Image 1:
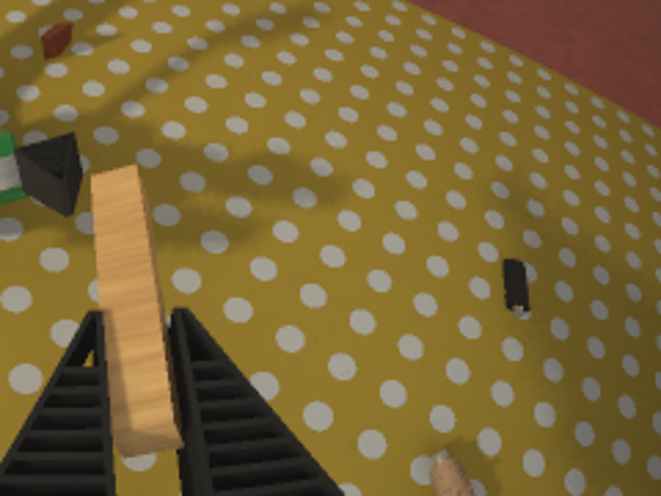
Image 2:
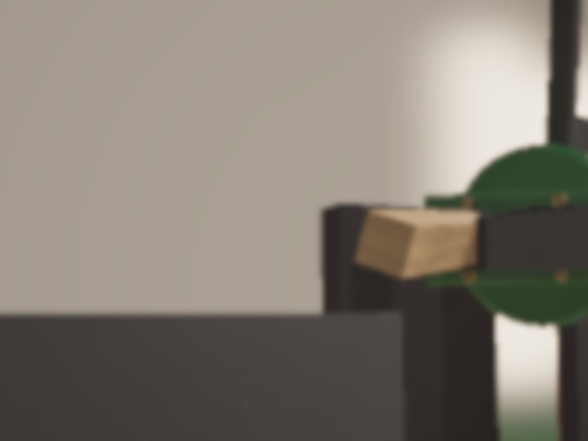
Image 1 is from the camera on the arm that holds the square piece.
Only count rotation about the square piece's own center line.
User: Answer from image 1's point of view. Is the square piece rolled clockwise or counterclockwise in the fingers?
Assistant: counterclockwise
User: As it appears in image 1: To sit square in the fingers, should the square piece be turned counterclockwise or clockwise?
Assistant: clockwise
